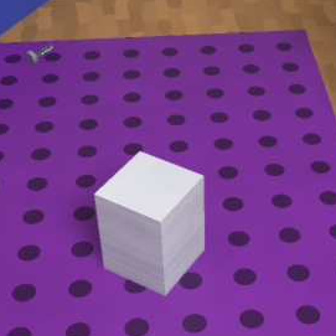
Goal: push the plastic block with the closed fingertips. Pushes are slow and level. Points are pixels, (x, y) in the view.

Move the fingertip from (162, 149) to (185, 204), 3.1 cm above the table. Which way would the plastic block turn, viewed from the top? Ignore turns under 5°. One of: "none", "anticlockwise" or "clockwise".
clockwise
